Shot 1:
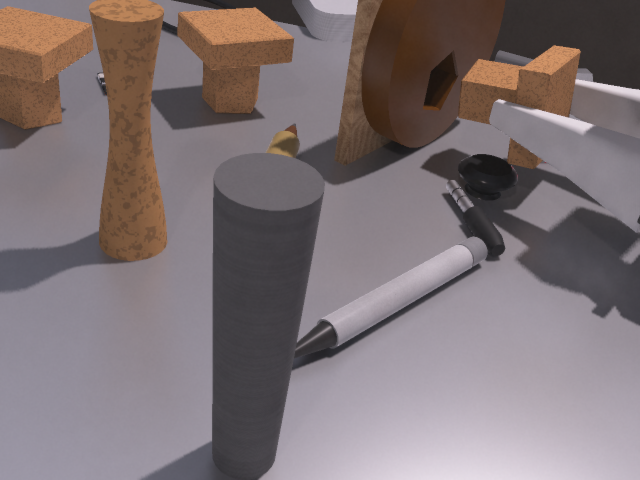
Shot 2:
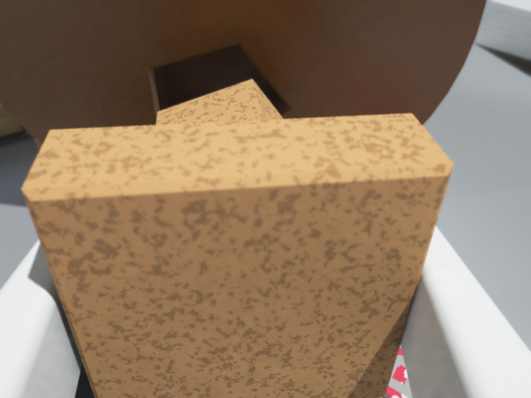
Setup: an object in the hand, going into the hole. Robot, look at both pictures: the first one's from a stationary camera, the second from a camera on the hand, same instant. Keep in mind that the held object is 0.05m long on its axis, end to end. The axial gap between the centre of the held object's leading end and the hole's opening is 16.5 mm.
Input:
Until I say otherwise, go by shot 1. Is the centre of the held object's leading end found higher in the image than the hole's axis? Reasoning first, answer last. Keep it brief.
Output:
Leading end at [469, 91], hole at [441, 83]
Gap along the axis ≈ 16.5 mm
Pushed straight in, it lands at [444, 81]
Its miss has a component of 3.0 px toward the top of the picture
Scale that way ≈ 1.82 px/mm
Offset = 3.0 / 1.82 = 1.6 mm
Answer: yes
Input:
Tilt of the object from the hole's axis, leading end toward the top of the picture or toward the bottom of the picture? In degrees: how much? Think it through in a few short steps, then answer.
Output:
Leading end at [469, 91]
50 mm back along its center line: [557, 108]
If it were straight, that would be at [551, 124]
The difference has a component of 16.9 px toward the top of the picture
At about 1.97 px/mm, that's 16.9 / 1.97 = 8.6 mm
Its tail end leans asin(8.6 / 50) = 10° that way, so its leading end points toward the bottom of the picture
Answer: down, 10°
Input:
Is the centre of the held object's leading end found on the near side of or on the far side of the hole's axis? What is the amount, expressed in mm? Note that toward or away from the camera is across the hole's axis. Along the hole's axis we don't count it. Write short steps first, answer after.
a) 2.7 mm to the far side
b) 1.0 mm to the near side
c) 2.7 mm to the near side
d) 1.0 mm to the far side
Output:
Shot 1: leading end at [469, 91], hole at [441, 83]
Shot 2: leading end at [227, 148], hole at [216, 109]
Let g be the gap along the axis, d the offset away from shot 1's camera, and s the offset downward in shot 1
s ≈ -1.7 mm
In shot 1 it looks 16.2 mm out along the axis: 0.91 g + 0.41 d = 16.2
In shot 2 it looks 3.1 mm across the axis (right is positive): 0.95 d - 0.31 s = 3.1
Solving: g = 16.6 mm, d = 2.7 mm
Answer: a
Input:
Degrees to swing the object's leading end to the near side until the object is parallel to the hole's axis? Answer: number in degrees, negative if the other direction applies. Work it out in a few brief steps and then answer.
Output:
Leading end at [469, 91]
50 mm back along its center line: [557, 108]
If it were straight, that would be at [551, 124]
The difference has a component of 0.6 px to the far side
At about 0.53 px/mm, that's 0.6 / 0.53 = 1.1 mm
Its tail end leans asin(1.1 / 50) = 1° that way, so its leading end points to the near side
Answer: -1
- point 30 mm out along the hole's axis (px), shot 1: [487, 102]
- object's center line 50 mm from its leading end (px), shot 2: [249, 320]
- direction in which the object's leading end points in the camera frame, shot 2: [-0.12, -0.59, 0.80]
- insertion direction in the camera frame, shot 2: [-0.03, -0.71, 0.71]
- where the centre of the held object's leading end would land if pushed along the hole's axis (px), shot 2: [229, 107]
